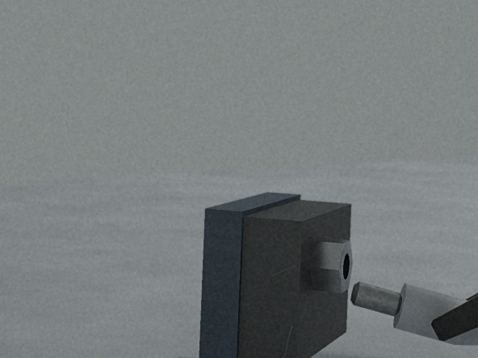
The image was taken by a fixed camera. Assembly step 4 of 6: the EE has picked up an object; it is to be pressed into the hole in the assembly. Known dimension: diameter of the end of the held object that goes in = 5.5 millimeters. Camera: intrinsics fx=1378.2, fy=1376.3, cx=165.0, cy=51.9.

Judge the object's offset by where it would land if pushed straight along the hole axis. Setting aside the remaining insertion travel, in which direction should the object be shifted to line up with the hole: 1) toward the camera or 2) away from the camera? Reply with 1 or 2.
2

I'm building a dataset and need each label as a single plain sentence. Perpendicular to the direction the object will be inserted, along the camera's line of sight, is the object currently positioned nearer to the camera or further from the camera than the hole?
It is positioned nearer to the camera.

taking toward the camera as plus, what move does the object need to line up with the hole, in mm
-2 mm

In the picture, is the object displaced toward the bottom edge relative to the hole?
Yes

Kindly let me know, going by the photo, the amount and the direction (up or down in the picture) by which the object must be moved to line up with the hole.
Up, 6 mm

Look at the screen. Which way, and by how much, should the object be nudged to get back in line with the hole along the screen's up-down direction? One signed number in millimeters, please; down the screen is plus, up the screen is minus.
-6 mm

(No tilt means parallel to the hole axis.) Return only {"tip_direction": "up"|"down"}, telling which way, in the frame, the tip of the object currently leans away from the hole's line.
{"tip_direction": "up"}

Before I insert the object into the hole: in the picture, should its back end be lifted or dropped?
Lifted

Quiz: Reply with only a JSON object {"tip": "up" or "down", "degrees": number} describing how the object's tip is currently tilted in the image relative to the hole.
{"tip": "up", "degrees": 10}

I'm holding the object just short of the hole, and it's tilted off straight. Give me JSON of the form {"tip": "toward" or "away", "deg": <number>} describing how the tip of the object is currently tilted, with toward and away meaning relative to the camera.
{"tip": "toward", "deg": 19}
